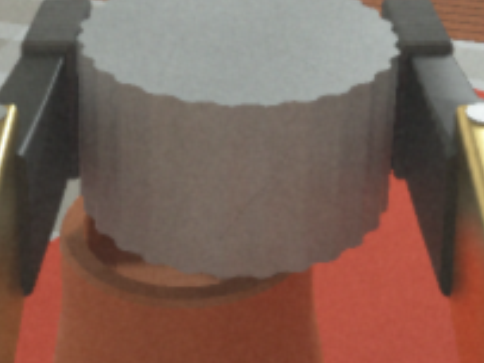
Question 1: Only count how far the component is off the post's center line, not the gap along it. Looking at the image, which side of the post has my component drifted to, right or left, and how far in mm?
Right, 7 mm
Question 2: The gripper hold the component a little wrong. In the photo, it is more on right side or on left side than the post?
Right side
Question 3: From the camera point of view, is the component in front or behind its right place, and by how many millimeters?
In front, 2 mm
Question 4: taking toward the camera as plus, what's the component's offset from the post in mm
+2 mm
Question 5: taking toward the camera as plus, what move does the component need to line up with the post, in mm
-2 mm
